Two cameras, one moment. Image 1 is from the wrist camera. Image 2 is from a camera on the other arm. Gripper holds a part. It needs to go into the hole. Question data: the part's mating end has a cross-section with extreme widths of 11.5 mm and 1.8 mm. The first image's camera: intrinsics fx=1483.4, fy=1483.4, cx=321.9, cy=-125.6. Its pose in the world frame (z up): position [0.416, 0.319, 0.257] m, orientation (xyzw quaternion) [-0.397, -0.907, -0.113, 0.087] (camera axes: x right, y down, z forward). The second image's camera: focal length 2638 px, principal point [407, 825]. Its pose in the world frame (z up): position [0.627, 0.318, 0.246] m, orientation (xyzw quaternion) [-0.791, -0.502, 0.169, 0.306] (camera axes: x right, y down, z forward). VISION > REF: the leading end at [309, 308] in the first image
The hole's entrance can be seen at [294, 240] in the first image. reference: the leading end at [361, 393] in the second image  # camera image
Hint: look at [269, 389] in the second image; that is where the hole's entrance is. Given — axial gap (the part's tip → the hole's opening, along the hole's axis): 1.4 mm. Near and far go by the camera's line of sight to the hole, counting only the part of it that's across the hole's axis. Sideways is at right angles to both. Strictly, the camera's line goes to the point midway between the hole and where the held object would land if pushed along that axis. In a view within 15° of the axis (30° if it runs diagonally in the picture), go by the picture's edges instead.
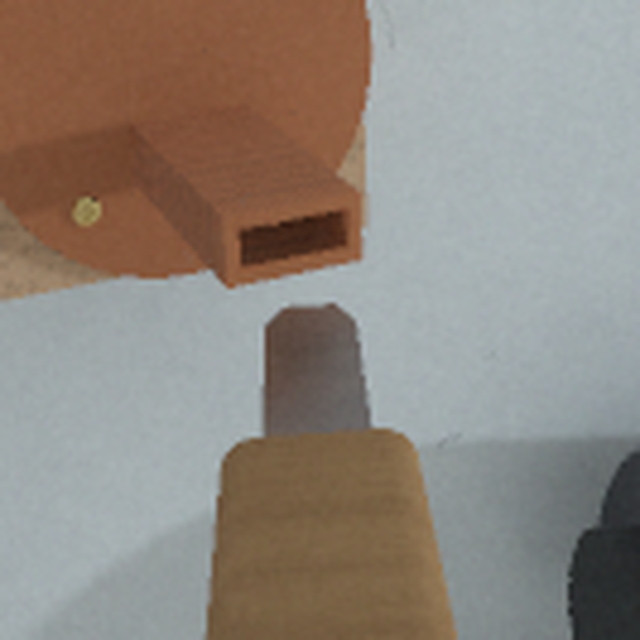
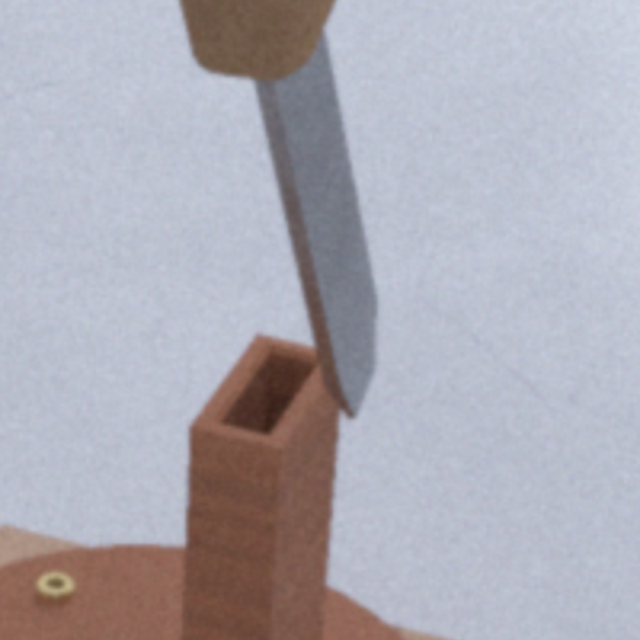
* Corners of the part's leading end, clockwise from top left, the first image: [284, 307], [334, 303], [335, 310], [284, 313]
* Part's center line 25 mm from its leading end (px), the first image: [314, 382]
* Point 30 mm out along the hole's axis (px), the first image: [394, 332]
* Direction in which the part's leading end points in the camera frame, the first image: [-0.03, -0.05, 1.00]
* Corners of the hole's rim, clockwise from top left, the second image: [270, 347], [318, 359], [268, 432], [218, 420]
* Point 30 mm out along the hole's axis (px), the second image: [286, 108]
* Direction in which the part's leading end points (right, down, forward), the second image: [0.12, 0.51, 0.85]
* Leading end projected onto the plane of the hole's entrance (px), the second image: [360, 405]
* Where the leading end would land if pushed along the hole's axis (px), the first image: [305, 304]
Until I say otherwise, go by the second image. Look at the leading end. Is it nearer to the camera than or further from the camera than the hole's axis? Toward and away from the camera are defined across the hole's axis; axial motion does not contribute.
Nearer
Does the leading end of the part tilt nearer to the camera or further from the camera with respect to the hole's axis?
Further
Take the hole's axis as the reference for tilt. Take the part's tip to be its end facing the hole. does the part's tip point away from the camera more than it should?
yes
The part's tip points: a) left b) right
b
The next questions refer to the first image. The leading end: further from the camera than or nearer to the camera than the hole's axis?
Further
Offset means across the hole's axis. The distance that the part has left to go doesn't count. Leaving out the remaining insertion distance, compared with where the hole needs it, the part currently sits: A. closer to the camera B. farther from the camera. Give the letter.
B
